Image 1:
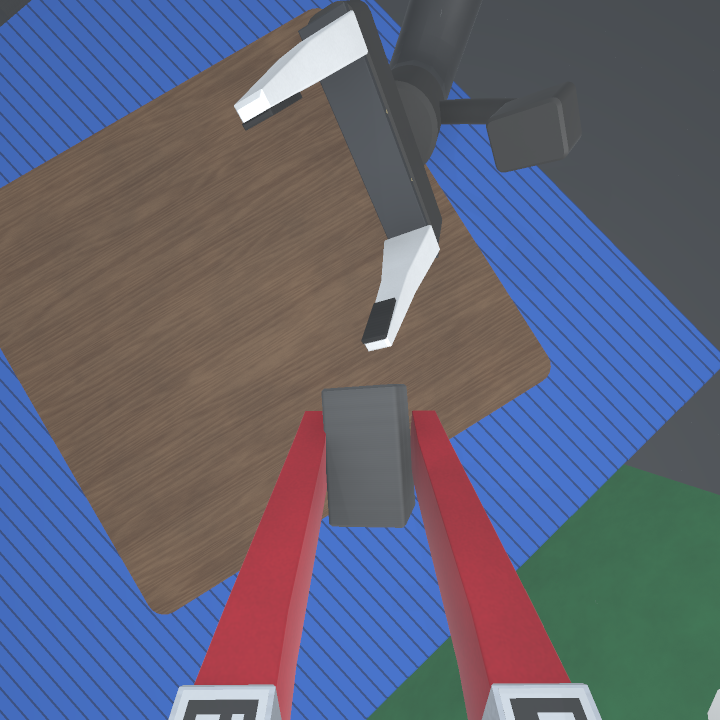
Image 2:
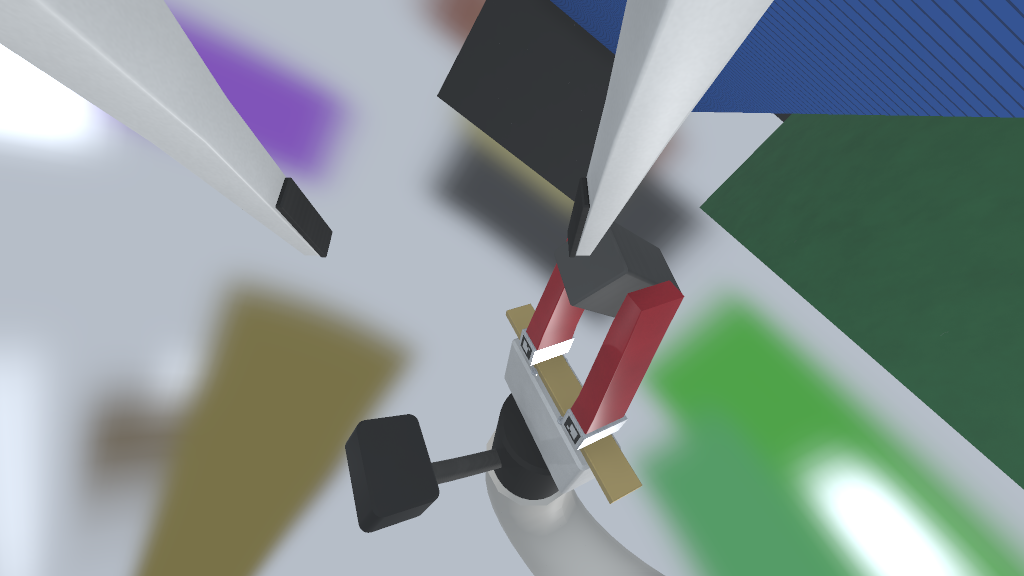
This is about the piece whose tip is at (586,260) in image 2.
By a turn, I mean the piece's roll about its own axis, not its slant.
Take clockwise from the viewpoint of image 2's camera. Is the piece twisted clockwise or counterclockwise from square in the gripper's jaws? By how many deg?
Clockwise, 15.1°

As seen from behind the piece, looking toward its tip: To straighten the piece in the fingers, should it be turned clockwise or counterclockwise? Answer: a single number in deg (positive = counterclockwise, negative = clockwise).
-15.1

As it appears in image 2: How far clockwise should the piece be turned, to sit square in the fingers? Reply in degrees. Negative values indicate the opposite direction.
-15.1
